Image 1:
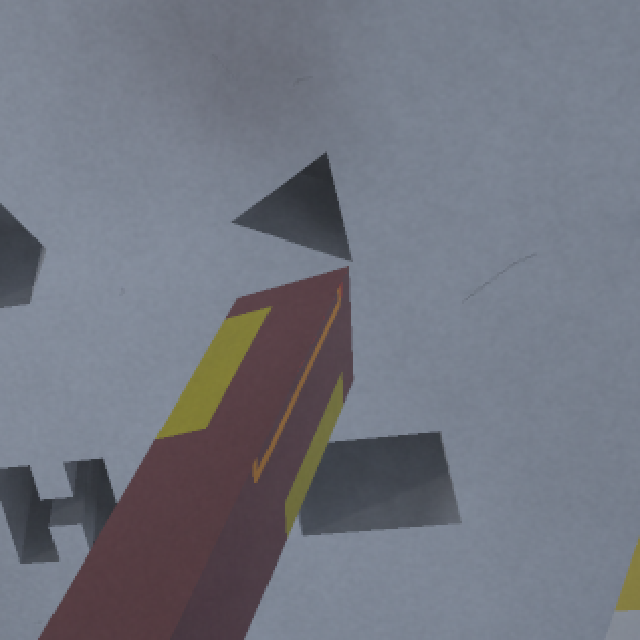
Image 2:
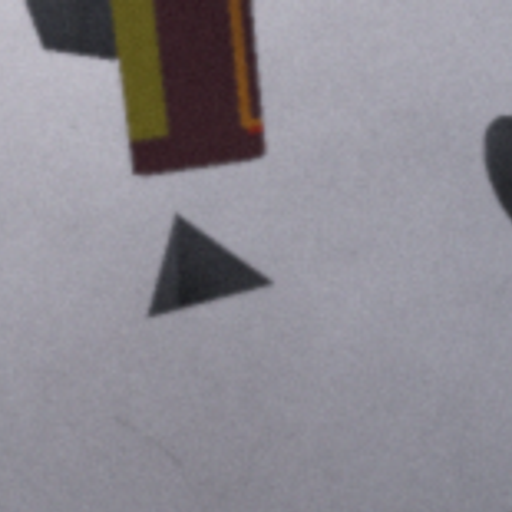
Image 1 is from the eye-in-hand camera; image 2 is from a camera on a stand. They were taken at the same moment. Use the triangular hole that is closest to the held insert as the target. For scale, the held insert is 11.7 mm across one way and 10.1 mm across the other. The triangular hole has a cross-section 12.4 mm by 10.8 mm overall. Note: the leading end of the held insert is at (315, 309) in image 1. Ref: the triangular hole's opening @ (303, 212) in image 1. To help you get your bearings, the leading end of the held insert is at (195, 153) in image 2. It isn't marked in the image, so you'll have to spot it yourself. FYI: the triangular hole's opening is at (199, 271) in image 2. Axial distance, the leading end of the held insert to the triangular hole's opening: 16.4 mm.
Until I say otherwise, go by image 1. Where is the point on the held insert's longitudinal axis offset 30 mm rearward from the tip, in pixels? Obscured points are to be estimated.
(193, 555)

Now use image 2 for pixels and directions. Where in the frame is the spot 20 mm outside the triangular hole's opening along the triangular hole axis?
(195, 128)

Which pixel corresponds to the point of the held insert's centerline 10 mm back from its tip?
(184, 51)

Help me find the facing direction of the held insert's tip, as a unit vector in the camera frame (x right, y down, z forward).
[0.10, 0.74, 0.67]

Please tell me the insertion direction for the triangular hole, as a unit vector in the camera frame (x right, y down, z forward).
[0.02, 0.47, 0.88]

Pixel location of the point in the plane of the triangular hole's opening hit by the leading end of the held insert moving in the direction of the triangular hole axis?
(198, 270)

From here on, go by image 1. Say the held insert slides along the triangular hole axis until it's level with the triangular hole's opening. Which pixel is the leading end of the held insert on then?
(301, 212)

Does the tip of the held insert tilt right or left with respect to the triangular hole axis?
right

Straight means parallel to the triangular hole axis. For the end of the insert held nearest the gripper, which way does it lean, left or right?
left

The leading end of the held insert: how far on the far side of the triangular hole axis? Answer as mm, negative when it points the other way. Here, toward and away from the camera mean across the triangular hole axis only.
0.0

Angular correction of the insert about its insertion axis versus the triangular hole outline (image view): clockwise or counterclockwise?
counterclockwise

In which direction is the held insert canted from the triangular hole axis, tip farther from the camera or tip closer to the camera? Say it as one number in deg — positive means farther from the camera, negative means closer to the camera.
0

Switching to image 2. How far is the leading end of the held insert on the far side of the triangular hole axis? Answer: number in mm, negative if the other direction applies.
+0.1
